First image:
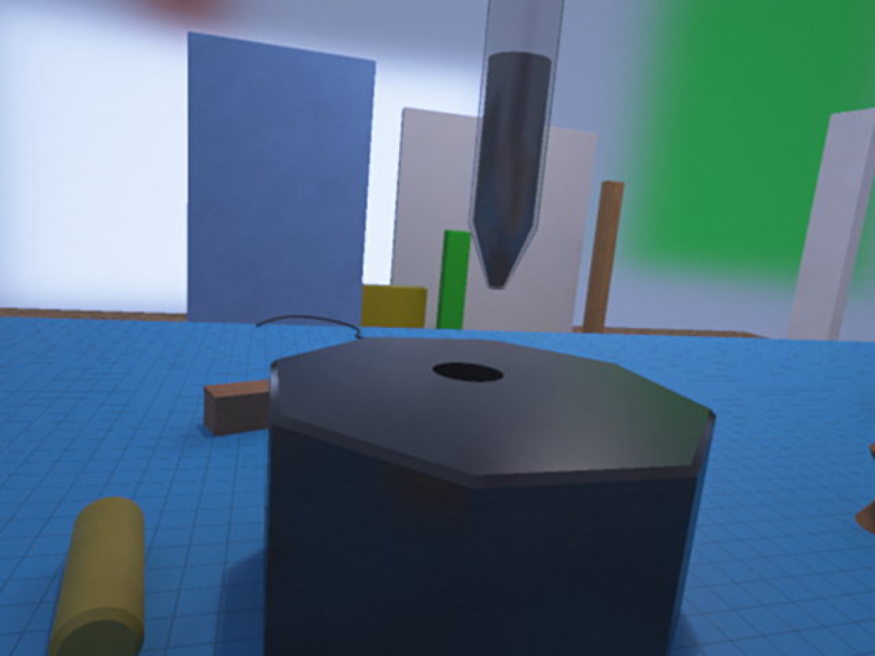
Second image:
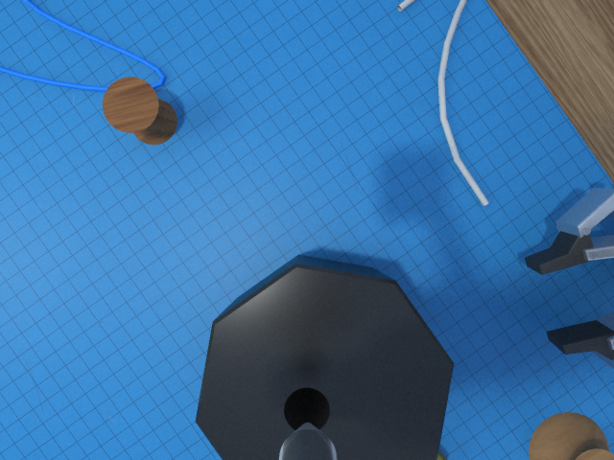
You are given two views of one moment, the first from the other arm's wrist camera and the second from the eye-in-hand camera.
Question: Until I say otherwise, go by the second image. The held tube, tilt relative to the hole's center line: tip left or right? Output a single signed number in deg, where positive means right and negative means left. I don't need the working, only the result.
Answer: 0.0
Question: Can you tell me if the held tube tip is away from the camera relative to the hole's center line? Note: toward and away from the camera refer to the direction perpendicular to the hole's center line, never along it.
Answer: no
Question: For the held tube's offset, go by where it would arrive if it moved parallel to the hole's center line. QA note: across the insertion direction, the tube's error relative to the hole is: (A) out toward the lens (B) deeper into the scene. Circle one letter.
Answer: A
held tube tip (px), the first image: [495, 288]
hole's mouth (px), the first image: [467, 371]
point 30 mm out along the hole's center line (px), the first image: [476, 283]
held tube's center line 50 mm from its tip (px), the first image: [512, 127]
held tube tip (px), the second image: [307, 428]
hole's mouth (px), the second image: [306, 410]
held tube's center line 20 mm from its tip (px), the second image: [307, 457]
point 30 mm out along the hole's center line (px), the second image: [307, 445]
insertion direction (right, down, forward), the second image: [0.00, 0.00, 1.00]
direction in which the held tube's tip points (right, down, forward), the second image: [0.00, 0.00, 1.00]
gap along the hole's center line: 29.0 mm
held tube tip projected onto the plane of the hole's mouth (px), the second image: [307, 398]
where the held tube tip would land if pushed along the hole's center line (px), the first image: [486, 375]
